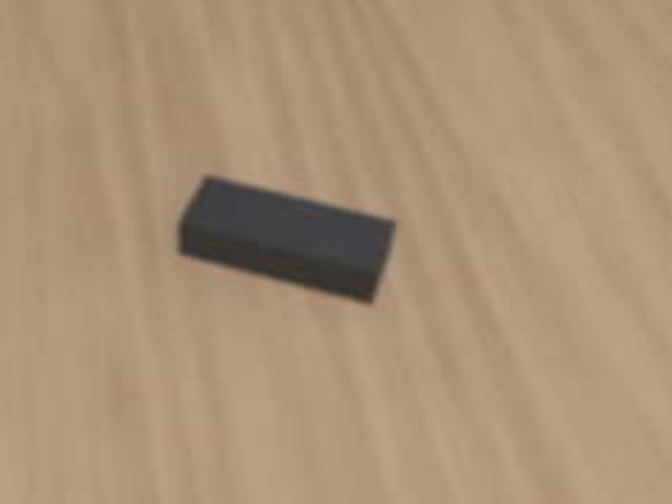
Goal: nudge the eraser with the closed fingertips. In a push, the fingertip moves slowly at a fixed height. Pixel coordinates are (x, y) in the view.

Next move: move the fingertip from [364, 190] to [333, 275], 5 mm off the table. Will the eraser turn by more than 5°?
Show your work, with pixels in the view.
In the view, it goes mostly down.
The center of mass is at [286, 238].
The push's line passes right of the center of mass.
Pushing down, right of the center of mass, turns it clockwise.
Answer: Yes
